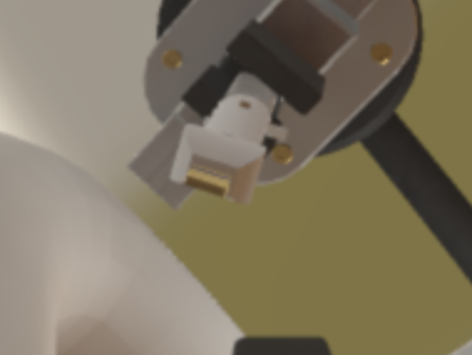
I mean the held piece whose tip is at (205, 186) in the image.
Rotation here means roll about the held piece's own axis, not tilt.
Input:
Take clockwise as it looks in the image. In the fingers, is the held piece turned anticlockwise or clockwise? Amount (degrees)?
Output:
anticlockwise, 25.1°
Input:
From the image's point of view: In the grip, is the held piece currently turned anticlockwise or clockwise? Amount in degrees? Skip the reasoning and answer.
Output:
anticlockwise, 25.1°
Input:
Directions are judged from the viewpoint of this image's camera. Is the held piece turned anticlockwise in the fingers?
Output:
yes
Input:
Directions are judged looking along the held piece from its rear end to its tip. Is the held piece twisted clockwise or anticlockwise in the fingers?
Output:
clockwise
